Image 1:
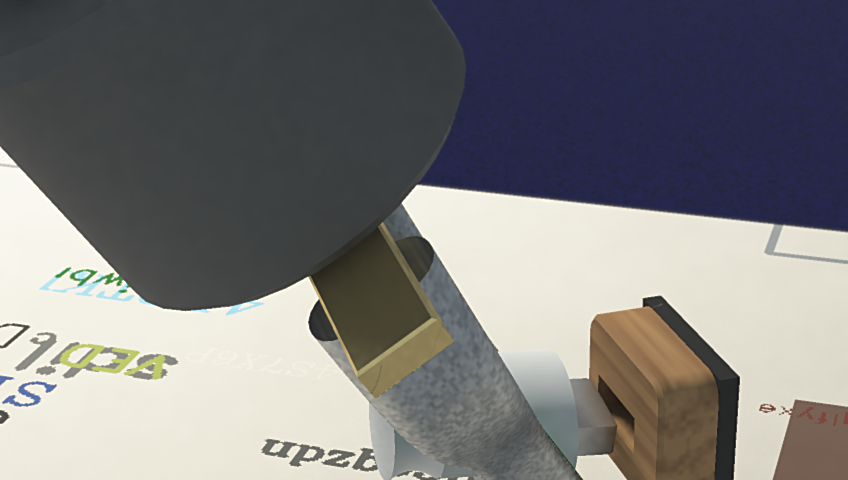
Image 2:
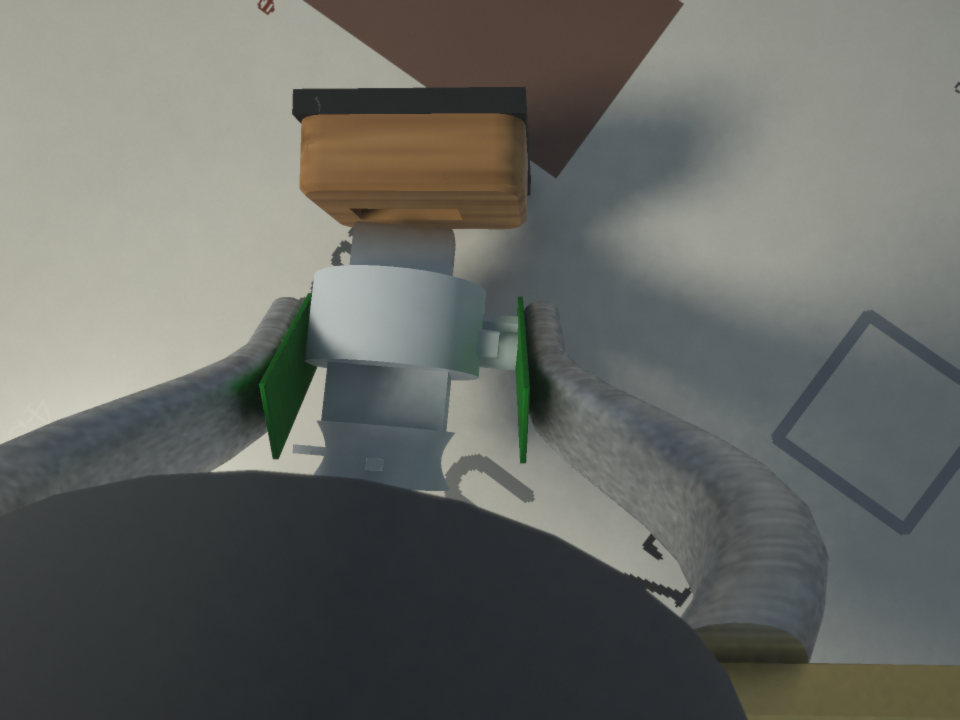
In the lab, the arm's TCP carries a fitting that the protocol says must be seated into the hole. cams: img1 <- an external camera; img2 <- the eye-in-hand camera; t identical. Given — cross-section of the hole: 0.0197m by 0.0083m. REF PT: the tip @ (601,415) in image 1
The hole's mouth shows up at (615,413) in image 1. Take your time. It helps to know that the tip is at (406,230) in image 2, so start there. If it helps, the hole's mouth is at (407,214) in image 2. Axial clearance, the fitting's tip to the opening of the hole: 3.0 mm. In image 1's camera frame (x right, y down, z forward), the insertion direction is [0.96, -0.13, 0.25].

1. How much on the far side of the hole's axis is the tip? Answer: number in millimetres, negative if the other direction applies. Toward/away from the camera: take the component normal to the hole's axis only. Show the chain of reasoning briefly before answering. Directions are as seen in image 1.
Image 1: tip at (601,415), hole at (615,413)
Image 2: tip at (406,230), hole at (407,214)
Let g be the gap along the axis, d the offset away from image 1's camera, and s the offset downward in image 1
s ≈ 0.0 mm
In image 1 it looks 2.9 mm out along the axis: 0.94 g + 0.34 d = 2.9
In image 2 it looks -0.1 mm across the axis (right is positive): -0.73 d + 0.69 s = -0.1
Solving: g = 3.0 mm, d = 0.1 mm
Final answer: +0.1
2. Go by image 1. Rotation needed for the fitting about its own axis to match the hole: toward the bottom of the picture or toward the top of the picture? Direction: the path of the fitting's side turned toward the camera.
Up
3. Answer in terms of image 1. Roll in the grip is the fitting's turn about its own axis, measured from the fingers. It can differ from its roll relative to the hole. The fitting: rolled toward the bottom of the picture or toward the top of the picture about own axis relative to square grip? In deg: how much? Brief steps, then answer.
Across its tip, its midline runs from (599,428) to (604,402)
Square in the fingers, that would run from (599,428) to (604,402)
So it's rolled about 0°
Final answer: 0°
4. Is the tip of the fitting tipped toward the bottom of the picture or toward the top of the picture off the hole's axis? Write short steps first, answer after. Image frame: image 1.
Tip at (601,415)
30 mm back along its center line: (462,422)
If it were straight, that would be at (463,438)
The difference has a component of 16.1 px toward the top of the picture
At about 4.96 px/mm, that's 16.1 / 4.96 = 3.2 mm
Its rear end leans asin(3.2 / 30) = 6° that way, so its tip points toward the bottom of the picture
Final answer: Down
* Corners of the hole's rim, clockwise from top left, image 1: (598,373), (634,418), (633,453), (597,407)
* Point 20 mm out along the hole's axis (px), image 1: (524,428)
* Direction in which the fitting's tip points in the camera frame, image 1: [0.97, -0.03, 0.24]
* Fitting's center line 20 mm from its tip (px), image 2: (395,336)
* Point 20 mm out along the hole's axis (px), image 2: (404,321)
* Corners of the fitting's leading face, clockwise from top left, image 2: (357,220), (452,229), (453,239), (363,231)
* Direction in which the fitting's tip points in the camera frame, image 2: [0.08, -0.99, 0.12]
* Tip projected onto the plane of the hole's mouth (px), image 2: (407,214)
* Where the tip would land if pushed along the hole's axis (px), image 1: (615,413)
